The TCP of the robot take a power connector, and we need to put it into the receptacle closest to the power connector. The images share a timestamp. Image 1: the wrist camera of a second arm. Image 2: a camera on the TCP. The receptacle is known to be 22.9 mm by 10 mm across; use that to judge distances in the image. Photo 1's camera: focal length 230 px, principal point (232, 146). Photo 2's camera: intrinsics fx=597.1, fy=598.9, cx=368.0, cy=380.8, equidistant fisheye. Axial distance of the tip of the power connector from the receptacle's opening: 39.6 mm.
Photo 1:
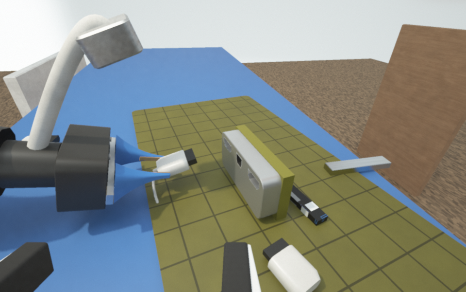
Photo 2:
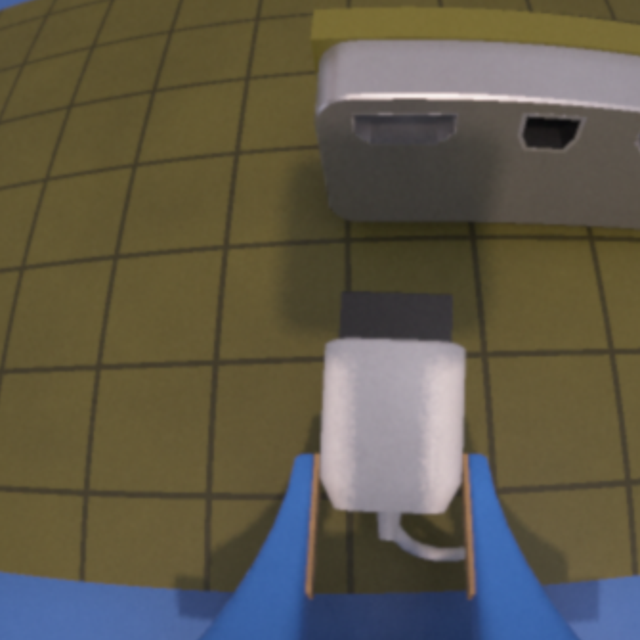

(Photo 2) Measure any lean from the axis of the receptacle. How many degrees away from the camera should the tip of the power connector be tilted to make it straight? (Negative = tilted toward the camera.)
12°

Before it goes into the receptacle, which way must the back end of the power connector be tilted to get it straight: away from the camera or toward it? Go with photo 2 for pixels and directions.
The back end must be tilted 12° toward the camera.

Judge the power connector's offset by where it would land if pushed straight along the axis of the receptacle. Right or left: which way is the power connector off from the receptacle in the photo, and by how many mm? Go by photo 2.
Left, 2 mm

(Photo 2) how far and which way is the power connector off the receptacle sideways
2 mm left

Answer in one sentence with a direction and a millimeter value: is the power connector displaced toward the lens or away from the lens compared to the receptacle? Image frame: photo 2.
It is displaced 7 mm away from the lens.
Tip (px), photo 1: (194, 156)
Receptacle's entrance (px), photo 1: (227, 145)
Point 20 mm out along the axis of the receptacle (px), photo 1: (211, 148)
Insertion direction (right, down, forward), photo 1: [0.92, -0.19, 0.34]
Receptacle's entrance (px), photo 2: (404, 129)
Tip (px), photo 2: (397, 297)
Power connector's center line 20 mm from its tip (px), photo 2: (393, 395)
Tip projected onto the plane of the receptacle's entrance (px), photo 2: (395, 149)
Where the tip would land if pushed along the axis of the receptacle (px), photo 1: (226, 149)

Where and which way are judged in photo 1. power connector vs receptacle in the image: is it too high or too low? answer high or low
low

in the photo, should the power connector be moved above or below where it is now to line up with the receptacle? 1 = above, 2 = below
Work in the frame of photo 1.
1
